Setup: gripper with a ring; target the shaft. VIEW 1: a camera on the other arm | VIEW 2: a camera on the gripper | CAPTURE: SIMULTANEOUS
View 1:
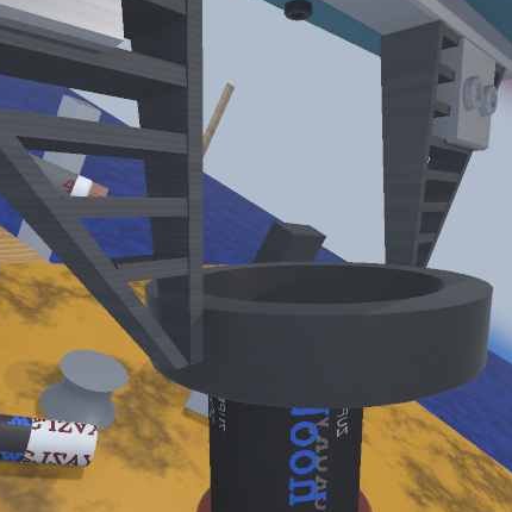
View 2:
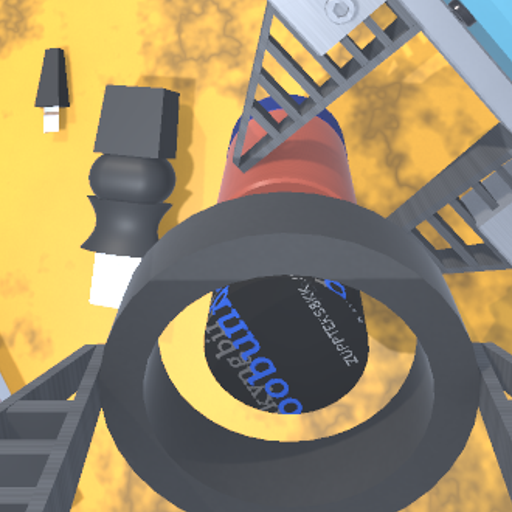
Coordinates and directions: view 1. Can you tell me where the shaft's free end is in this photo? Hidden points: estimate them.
(286, 365)
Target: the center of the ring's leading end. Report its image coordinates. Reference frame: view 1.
(314, 343)
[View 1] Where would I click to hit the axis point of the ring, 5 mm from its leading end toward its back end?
(314, 310)
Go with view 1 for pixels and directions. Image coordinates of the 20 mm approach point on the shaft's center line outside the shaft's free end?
(287, 237)
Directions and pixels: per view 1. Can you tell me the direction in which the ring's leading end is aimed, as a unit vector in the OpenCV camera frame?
[0.01, 0.98, 0.22]
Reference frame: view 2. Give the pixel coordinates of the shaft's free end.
(285, 348)
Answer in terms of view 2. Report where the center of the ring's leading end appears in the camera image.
(286, 341)
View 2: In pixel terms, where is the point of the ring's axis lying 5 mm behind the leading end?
(287, 369)
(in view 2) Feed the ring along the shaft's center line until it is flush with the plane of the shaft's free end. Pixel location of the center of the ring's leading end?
(286, 317)
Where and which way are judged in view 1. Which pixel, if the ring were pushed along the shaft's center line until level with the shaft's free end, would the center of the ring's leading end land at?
(313, 373)
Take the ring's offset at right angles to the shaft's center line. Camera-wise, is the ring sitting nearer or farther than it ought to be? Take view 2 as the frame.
nearer
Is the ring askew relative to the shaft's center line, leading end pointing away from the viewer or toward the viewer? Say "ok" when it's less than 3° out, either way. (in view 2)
ok
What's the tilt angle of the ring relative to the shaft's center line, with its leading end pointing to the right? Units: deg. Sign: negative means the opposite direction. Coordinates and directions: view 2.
-1
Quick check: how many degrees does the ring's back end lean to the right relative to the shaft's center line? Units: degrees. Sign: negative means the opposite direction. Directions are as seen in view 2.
1
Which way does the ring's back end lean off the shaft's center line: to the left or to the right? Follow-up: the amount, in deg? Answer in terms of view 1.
1° left
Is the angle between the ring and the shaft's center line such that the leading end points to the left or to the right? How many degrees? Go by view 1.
1° right
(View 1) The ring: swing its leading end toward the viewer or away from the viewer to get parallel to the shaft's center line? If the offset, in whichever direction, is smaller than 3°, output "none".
none
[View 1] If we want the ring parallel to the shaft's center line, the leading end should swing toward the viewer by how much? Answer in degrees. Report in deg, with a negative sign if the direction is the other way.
0
